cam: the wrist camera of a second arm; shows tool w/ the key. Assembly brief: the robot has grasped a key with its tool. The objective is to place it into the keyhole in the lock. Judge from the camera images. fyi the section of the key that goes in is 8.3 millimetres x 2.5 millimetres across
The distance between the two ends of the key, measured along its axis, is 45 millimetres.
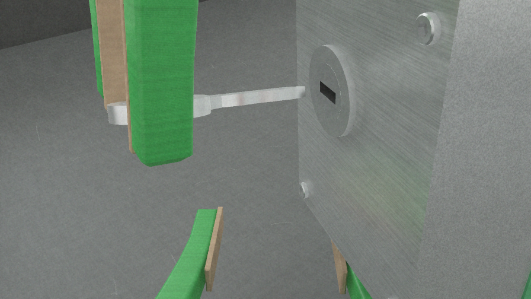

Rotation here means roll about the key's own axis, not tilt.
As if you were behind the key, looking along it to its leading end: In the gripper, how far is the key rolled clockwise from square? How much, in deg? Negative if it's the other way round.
-19

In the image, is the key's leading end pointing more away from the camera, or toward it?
Away

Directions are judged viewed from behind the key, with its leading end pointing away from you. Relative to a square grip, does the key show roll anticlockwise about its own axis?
Yes

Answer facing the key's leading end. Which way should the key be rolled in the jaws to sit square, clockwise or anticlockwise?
Anticlockwise
